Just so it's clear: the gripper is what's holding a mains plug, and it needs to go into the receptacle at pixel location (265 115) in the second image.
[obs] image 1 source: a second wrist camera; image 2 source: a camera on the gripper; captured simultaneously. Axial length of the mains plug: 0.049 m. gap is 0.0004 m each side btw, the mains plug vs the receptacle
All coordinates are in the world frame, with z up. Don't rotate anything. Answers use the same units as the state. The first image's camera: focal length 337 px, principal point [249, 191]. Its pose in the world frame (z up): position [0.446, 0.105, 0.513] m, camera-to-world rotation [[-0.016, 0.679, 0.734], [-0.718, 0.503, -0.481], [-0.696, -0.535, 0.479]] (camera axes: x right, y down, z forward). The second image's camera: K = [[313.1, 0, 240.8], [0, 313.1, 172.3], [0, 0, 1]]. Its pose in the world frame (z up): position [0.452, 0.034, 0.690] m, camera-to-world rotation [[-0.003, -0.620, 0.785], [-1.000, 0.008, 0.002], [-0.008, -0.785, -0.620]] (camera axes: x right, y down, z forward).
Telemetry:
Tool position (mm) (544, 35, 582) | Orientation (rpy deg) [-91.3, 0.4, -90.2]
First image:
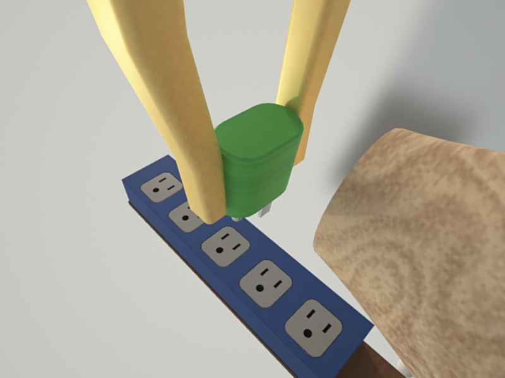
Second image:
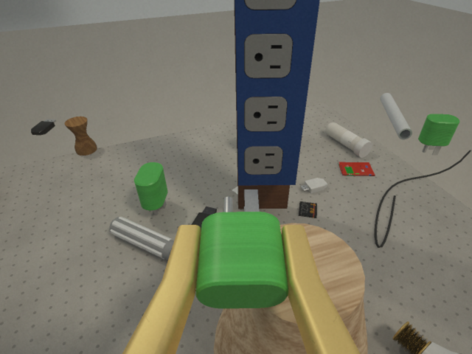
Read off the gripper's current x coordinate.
544 mm

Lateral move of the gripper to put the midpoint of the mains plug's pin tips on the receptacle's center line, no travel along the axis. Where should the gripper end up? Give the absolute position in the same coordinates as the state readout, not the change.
(544, 17, 580)

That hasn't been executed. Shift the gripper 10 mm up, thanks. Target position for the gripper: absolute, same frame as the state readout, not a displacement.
(544, 35, 592)
